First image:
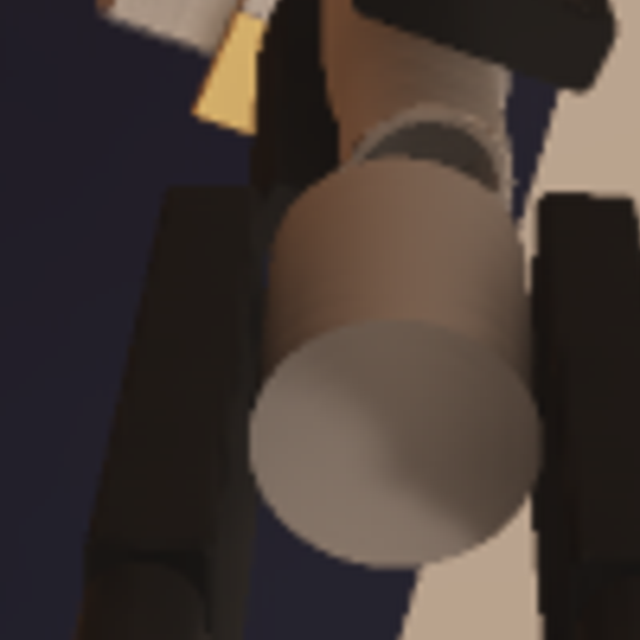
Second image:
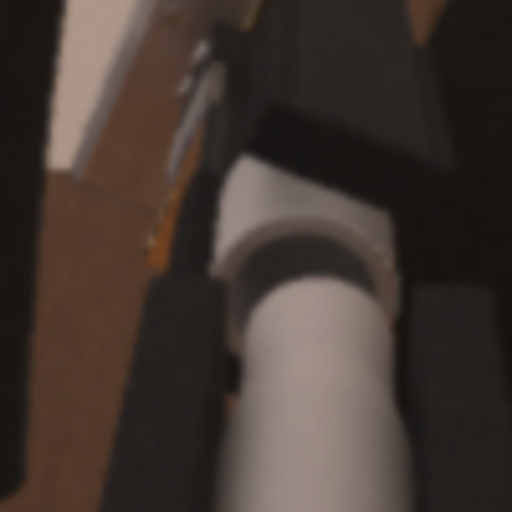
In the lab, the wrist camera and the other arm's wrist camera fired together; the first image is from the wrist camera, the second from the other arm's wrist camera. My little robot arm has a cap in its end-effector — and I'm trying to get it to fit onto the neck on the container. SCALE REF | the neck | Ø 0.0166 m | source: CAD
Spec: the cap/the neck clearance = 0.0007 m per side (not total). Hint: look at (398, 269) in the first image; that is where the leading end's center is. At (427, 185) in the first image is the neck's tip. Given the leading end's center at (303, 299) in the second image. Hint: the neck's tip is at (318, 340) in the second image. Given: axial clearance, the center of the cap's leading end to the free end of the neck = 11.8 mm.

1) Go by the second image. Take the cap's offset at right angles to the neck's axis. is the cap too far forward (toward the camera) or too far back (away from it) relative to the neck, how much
too far back, 2.7 mm
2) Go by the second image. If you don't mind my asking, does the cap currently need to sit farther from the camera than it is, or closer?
closer
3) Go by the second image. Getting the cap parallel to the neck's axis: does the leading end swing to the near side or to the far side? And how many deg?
Far side, 3 deg
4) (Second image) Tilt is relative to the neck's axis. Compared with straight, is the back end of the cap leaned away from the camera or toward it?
Away from the camera
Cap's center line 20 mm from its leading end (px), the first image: (395, 426)
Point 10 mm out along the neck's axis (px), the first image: (433, 249)
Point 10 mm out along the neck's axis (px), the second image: (320, 289)
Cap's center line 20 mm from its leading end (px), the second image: (304, 218)
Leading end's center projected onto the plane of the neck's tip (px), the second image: (300, 360)
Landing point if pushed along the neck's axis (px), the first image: (393, 193)
